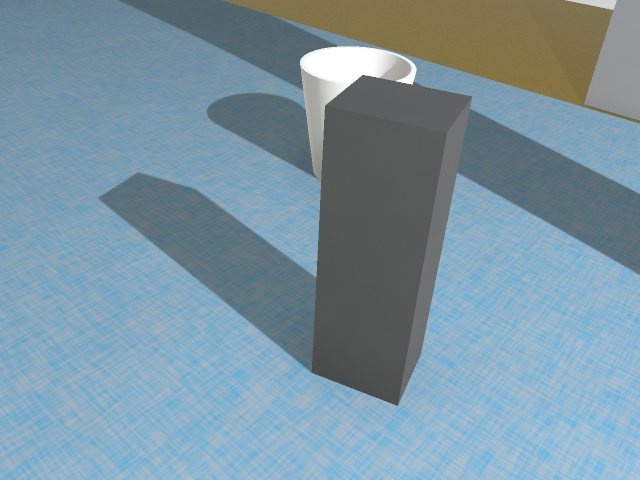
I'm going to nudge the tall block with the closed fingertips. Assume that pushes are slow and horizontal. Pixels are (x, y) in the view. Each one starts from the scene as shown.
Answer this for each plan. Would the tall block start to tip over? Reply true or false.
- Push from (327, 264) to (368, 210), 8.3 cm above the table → true
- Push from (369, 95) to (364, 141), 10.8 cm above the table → true
